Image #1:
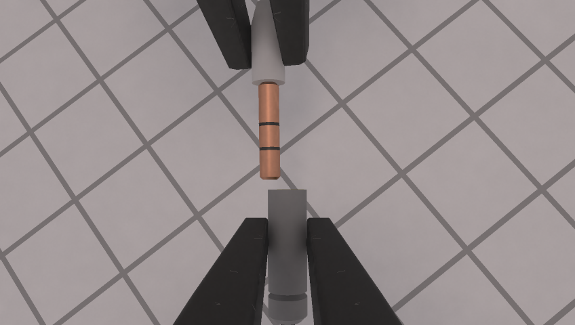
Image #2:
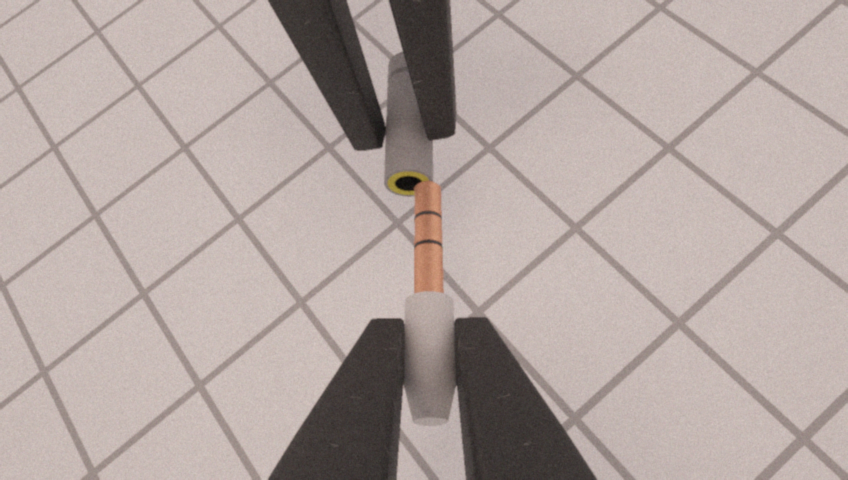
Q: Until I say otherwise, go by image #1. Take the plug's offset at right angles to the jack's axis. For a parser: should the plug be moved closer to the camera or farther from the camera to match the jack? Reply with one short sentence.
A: It should be moved farther from the camera.
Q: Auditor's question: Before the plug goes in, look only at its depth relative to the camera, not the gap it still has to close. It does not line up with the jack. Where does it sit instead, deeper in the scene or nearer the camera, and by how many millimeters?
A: Nearer the camera, 2.2 mm
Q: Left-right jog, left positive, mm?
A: -5.4 mm
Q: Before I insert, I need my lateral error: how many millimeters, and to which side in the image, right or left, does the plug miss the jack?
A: 5.4 mm, left
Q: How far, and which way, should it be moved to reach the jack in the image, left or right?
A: 5.4 mm right
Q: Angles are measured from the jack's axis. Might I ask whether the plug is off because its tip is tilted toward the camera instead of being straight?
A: No
